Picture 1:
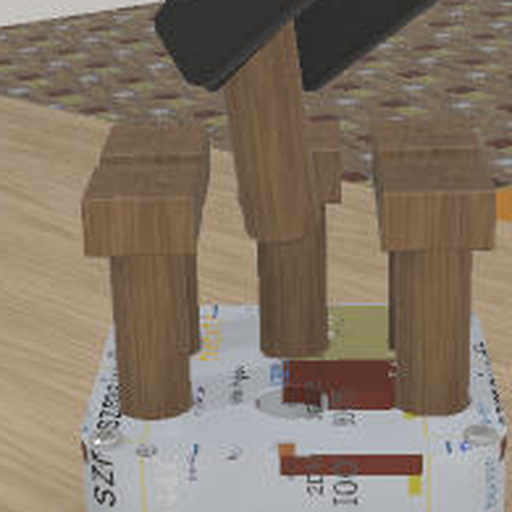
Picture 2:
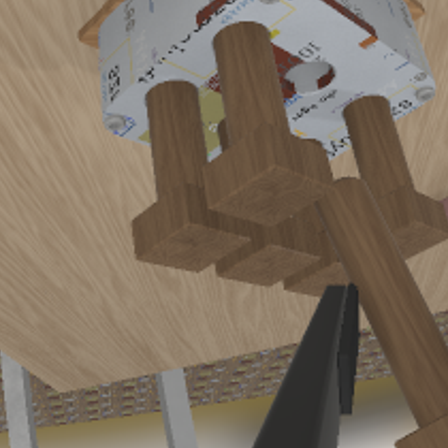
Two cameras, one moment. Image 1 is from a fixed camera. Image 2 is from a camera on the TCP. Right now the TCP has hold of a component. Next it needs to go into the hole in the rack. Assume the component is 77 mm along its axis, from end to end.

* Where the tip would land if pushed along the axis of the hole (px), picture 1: (288, 399)
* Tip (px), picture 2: (337, 189)
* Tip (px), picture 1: (284, 231)
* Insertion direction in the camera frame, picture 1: [0.04, 0.93, 0.37]
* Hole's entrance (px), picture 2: (309, 78)
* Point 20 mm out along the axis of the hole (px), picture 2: (324, 136)
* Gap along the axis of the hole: 35.8 mm
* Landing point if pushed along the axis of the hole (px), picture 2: (310, 81)
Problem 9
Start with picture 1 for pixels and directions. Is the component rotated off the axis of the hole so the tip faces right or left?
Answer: Right
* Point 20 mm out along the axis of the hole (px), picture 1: (290, 308)
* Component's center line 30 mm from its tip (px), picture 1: (261, 86)
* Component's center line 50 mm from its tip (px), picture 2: (421, 361)
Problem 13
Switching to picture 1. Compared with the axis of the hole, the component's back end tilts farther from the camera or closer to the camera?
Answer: Closer
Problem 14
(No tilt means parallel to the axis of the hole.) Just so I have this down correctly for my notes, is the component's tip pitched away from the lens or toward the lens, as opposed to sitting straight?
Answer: Away
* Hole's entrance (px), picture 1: (292, 400)
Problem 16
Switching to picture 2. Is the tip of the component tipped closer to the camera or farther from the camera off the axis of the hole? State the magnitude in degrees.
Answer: Closer, 1.0°
